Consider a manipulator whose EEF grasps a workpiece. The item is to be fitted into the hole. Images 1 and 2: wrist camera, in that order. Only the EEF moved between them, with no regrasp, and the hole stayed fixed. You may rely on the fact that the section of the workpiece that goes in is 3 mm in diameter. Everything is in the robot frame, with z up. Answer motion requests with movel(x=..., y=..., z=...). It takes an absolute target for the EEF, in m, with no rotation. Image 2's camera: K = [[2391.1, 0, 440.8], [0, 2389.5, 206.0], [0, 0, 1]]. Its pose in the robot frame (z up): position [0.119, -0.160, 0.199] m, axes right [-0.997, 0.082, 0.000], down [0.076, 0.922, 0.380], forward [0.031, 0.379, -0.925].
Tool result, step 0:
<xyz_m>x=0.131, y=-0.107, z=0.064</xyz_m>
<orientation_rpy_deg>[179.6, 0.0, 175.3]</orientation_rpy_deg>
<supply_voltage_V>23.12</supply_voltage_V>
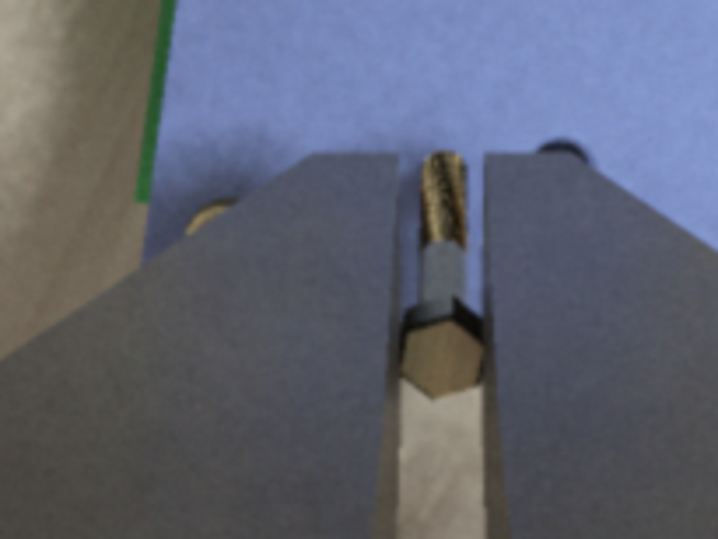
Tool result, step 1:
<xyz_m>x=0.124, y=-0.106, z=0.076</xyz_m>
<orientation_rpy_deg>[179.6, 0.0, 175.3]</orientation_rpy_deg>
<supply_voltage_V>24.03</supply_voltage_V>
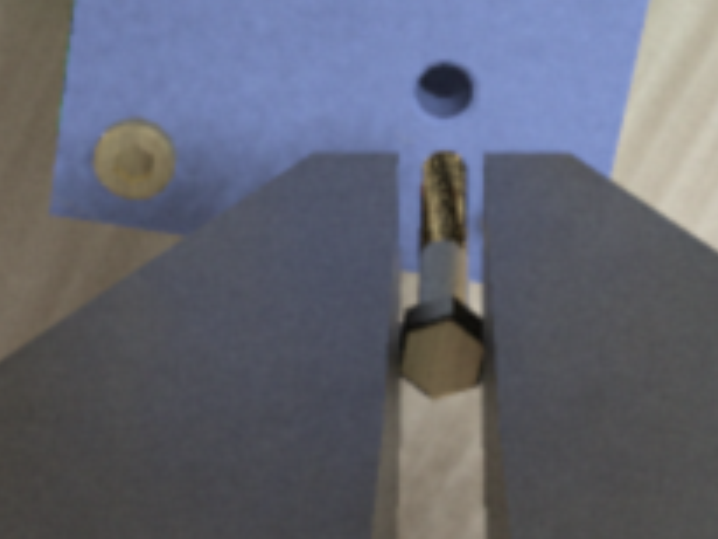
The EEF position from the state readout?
x=0.124, y=-0.106, z=0.076
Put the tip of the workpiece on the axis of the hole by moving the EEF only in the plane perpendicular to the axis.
movel(x=0.124, y=-0.107, z=0.076)
